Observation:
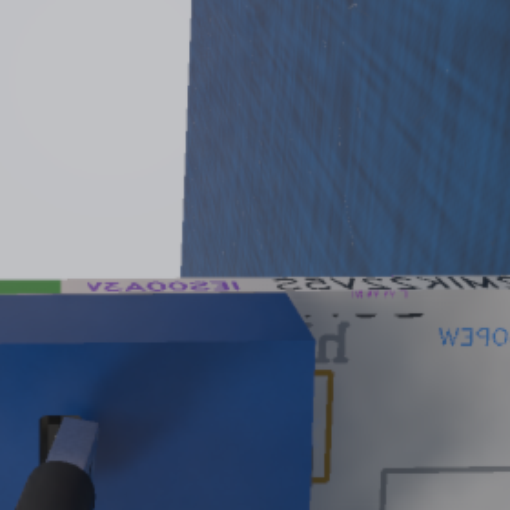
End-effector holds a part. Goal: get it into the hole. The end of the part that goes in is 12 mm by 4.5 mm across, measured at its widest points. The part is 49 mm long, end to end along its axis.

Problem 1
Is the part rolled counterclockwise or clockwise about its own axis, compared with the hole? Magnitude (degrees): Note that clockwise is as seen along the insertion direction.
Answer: 6° clockwise

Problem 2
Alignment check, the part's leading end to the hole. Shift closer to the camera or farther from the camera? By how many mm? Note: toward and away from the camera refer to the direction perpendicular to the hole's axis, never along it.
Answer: 0.9 mm farther

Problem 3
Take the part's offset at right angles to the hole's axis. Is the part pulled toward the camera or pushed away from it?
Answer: pulled

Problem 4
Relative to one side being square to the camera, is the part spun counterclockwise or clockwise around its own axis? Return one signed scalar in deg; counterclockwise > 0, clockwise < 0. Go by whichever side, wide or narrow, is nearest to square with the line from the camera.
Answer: 11

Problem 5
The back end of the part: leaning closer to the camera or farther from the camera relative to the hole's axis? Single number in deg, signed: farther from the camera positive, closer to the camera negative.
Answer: -1

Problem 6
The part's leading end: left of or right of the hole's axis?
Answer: right

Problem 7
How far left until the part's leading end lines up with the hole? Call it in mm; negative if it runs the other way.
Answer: 1.9

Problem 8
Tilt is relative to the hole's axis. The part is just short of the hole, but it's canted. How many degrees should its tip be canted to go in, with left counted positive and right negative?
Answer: +10°

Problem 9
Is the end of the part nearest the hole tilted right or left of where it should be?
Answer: right
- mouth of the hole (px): (60, 464)
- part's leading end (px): (76, 465)
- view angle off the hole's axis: 29°
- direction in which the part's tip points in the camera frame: [0.14, -0.12, 0.98]
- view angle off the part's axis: 30°
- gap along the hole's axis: 1.9 mm
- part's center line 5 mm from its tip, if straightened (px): (76, 487)
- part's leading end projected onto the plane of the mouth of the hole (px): (76, 457)
